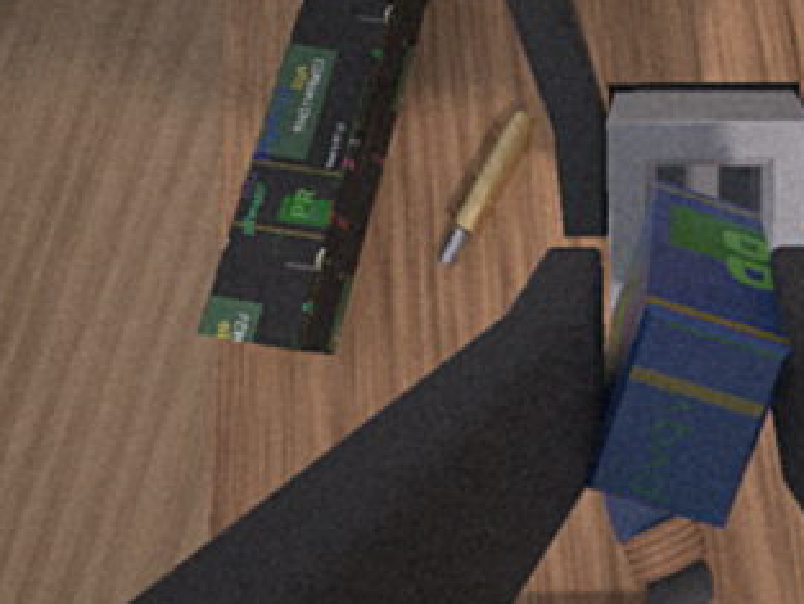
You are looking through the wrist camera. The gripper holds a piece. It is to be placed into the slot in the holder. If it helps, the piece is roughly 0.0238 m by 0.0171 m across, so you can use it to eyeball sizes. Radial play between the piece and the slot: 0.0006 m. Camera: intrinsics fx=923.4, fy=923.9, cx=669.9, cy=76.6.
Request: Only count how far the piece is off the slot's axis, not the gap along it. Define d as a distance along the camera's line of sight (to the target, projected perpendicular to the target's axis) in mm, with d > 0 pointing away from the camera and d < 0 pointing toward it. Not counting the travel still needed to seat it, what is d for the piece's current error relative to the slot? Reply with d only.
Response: -1

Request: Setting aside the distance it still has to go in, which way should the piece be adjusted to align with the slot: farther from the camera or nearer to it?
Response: Farther

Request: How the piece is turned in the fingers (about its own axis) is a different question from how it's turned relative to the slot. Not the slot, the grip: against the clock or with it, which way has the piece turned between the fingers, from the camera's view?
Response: with

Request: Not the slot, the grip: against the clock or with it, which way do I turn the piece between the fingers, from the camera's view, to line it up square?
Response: against

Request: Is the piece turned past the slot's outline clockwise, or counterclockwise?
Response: clockwise

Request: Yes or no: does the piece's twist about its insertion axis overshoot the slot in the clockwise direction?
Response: Yes

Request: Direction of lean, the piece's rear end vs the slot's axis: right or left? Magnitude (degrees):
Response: Left, 0.8°

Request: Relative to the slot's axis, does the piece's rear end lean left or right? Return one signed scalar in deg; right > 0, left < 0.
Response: -0.8
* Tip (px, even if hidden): (685, 260)
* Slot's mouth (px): (709, 238)
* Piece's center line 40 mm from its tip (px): (685, 387)
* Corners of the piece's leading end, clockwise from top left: (661, 184), (752, 213), (708, 333), (620, 306)
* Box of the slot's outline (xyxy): [656, 168, 762, 305]
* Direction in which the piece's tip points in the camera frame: [0.02, -0.19, 0.98]
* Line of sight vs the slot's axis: 20.7°
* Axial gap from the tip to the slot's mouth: 11 mm
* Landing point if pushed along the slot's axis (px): (684, 235)
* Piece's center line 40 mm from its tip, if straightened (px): (690, 386)
